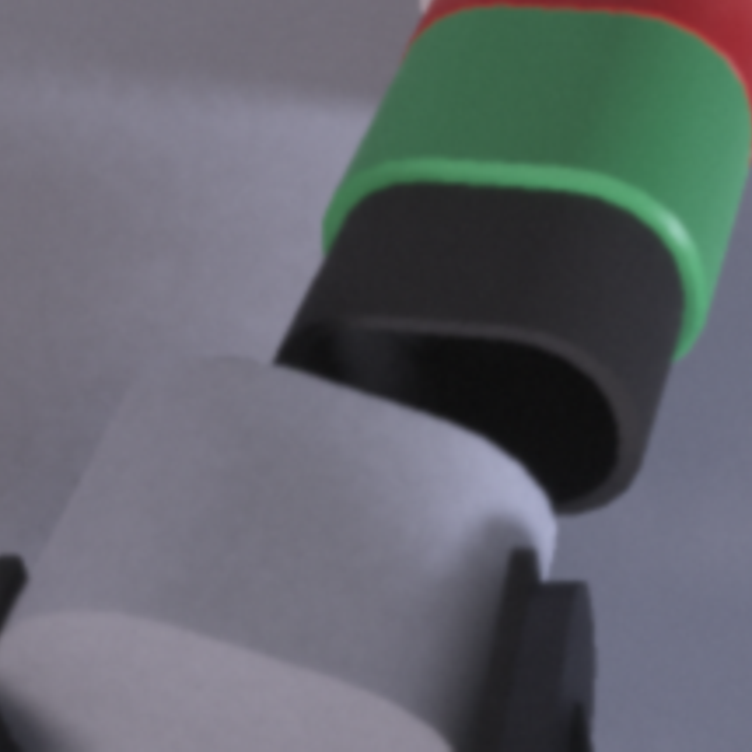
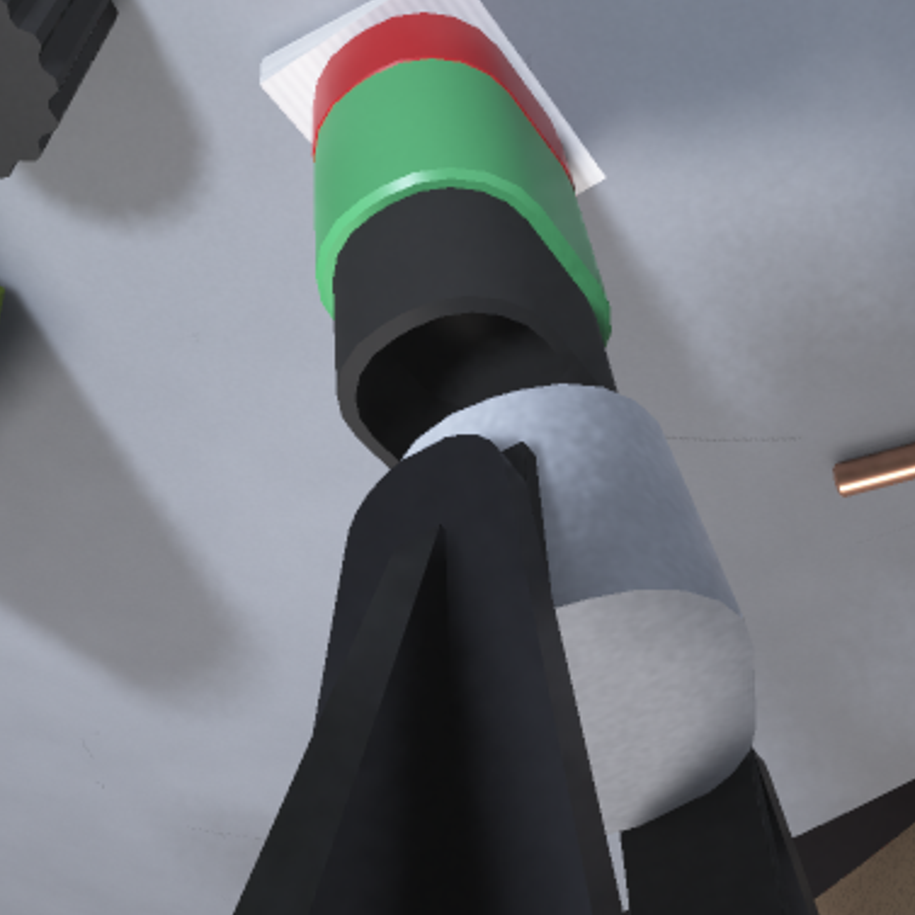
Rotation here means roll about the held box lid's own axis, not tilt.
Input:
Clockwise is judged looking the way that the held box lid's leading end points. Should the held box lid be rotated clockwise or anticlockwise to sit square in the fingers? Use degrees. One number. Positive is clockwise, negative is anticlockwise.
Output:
-20.6

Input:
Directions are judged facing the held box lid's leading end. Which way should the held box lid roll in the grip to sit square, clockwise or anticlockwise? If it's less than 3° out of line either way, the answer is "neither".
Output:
clockwise

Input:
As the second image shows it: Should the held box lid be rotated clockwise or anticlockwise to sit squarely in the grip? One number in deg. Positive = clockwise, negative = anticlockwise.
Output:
-20.6
